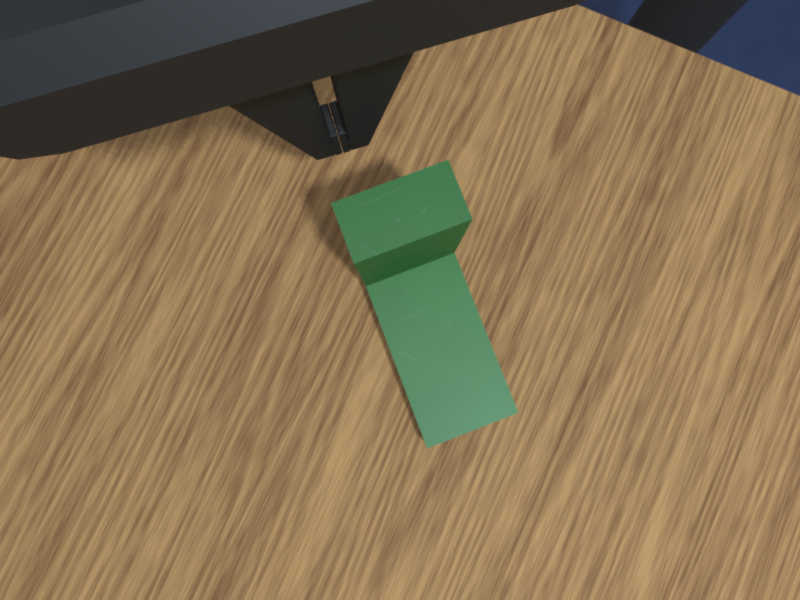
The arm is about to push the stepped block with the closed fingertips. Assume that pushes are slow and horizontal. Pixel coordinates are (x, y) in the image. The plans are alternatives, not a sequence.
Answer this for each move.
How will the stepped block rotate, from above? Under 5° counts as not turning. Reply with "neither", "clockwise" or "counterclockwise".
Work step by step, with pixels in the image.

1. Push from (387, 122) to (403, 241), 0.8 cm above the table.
Center of mass: (417, 283)
Looking along the push, its line passes 0.3 cm right of the center of mass.
That leaves almost no lever to turn it.
Answer: neither

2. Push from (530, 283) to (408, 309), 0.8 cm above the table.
Center of mass: (417, 283)
Looking along the push, its line passes 0.7 cm left of the center of mass.
Pushing on the left turns it clockwise.
Answer: clockwise
